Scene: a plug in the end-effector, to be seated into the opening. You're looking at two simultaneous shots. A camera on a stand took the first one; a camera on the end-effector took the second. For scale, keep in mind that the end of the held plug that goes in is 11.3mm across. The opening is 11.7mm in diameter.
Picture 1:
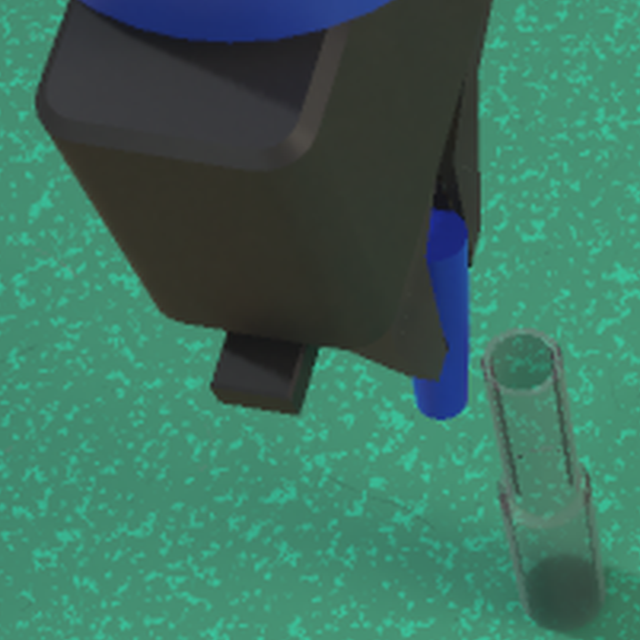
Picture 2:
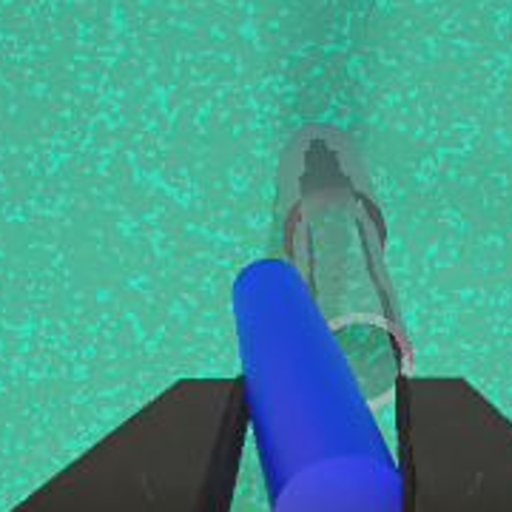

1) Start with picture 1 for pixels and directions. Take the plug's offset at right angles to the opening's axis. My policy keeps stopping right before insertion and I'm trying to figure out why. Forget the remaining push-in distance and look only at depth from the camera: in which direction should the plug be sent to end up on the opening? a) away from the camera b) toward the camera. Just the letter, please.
a

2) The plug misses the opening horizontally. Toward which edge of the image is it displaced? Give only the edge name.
left

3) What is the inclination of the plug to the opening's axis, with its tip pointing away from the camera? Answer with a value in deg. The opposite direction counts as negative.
-6

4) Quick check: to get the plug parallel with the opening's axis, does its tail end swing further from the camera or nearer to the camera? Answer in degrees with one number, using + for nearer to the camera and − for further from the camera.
+6

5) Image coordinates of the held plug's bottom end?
(441, 399)

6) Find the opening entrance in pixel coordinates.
(522, 362)

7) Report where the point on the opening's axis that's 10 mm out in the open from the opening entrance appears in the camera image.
(516, 332)

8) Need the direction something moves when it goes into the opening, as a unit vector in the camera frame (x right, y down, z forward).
[-0.06, 0.45, 0.89]

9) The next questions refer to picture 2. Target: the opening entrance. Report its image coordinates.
(358, 363)

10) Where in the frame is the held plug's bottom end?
(268, 291)

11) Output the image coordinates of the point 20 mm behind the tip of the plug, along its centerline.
(294, 371)

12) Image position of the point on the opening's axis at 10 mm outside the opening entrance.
(365, 400)

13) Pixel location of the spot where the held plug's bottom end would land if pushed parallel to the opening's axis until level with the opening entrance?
(267, 285)

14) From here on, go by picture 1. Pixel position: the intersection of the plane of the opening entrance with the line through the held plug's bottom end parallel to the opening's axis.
(443, 404)

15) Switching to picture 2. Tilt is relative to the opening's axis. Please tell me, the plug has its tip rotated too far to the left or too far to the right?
Too far to the left.

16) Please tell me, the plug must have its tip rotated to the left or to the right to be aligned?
To the right.
